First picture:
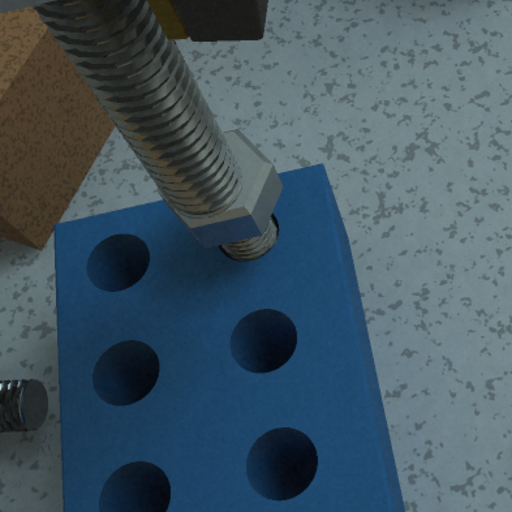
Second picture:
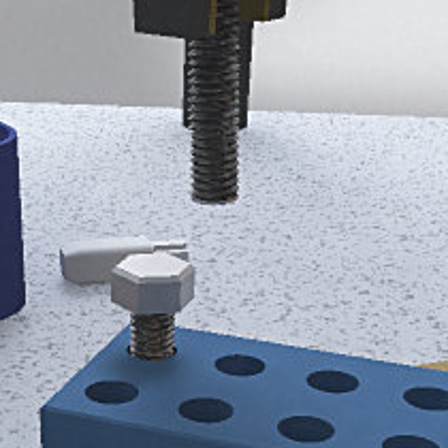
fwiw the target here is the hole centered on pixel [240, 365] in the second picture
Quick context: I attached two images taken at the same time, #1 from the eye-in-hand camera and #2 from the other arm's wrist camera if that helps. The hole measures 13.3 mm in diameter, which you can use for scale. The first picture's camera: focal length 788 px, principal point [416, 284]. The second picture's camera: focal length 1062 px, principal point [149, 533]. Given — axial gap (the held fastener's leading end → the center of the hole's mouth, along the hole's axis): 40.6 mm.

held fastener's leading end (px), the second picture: [214, 198]
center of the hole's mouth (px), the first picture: [263, 340]
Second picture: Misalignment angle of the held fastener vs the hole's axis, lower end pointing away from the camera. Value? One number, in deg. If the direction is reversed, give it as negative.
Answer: 0
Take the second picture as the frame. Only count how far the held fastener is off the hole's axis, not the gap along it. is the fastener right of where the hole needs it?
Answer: no
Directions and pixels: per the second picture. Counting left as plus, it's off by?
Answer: 9 mm
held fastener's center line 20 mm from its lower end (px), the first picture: [155, 102]
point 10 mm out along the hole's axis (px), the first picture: [249, 322]
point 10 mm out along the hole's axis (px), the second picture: [242, 328]
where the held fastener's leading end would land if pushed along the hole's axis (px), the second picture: [206, 354]
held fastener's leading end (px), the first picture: [206, 187]
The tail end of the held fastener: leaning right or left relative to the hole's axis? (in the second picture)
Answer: left
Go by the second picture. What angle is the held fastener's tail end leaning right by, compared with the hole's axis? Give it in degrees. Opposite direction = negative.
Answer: -3
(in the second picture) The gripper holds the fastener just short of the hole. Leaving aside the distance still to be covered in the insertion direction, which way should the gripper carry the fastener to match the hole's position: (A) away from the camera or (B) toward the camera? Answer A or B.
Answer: B
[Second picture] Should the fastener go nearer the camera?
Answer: Yes
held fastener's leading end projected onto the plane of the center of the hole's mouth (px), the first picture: [270, 291]
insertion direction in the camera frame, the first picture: [0.07, 0.40, 0.91]
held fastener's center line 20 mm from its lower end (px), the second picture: [214, 111]
